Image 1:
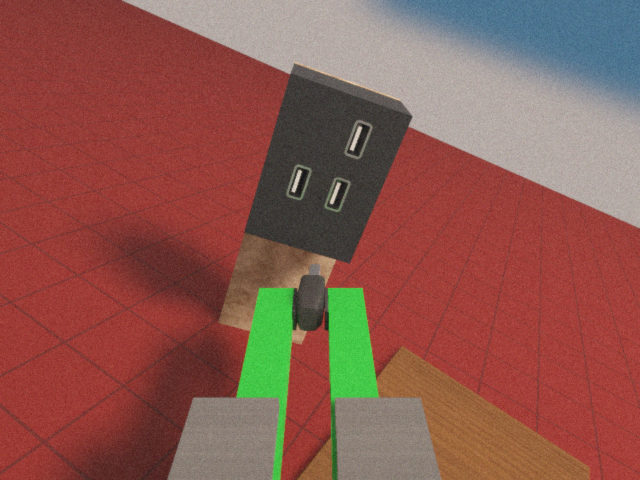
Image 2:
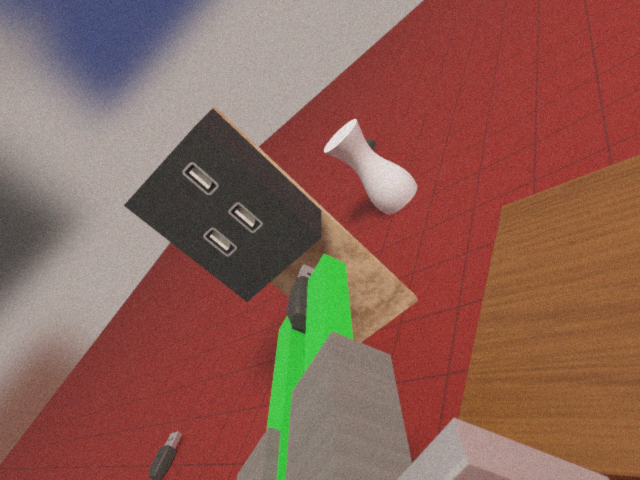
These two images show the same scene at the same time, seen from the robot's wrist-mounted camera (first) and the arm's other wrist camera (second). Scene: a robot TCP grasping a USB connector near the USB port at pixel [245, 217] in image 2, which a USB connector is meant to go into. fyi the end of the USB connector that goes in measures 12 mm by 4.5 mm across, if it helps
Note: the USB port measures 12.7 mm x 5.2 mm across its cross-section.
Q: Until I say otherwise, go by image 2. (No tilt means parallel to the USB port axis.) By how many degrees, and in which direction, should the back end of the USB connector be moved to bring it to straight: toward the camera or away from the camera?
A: 3°, toward the camera
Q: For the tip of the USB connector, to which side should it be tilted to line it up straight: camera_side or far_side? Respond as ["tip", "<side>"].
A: ["tip", "far_side"]
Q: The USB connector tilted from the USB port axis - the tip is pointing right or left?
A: right
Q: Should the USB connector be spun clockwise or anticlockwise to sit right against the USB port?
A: clockwise
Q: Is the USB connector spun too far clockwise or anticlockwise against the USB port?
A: anticlockwise
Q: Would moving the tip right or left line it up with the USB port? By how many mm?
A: 32.4 mm left
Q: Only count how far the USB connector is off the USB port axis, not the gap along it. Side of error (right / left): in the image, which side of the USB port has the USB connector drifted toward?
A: Right
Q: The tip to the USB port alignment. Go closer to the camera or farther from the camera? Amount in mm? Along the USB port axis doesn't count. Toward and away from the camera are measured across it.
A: 19.1 mm closer
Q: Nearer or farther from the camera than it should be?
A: farther
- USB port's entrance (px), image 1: (337, 194)
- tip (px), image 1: (315, 276)
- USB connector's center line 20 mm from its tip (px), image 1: (311, 300)
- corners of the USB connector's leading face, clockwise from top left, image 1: (310, 263), (320, 264), (320, 288), (310, 287)
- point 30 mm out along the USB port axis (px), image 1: (340, 227)
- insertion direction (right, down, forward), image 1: [0.00, -0.46, 0.89]
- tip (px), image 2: (313, 273)
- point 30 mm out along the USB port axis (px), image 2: (233, 252)
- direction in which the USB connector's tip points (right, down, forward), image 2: [0.09, -0.50, 0.86]
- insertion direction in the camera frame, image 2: [0.00, -0.46, 0.89]
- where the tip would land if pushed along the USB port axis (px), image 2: (313, 268)
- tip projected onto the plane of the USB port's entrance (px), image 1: (315, 271)
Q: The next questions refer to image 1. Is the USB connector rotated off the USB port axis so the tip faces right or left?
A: right
